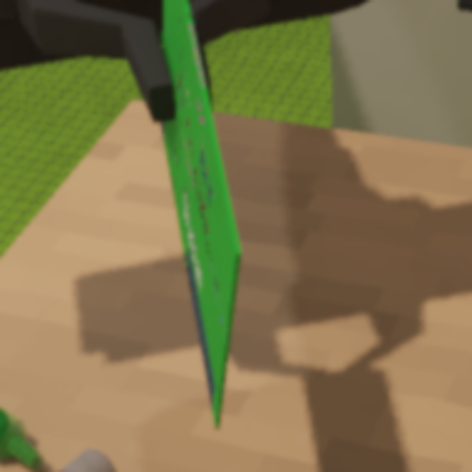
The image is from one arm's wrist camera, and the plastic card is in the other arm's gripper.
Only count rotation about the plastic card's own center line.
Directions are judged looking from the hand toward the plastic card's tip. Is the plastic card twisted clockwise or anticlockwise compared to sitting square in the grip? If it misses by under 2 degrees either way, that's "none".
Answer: anticlockwise
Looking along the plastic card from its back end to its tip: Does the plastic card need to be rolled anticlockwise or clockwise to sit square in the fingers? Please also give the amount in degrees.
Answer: 6 degrees clockwise
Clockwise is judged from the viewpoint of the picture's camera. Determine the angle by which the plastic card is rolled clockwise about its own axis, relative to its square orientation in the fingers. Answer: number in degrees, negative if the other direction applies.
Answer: 6
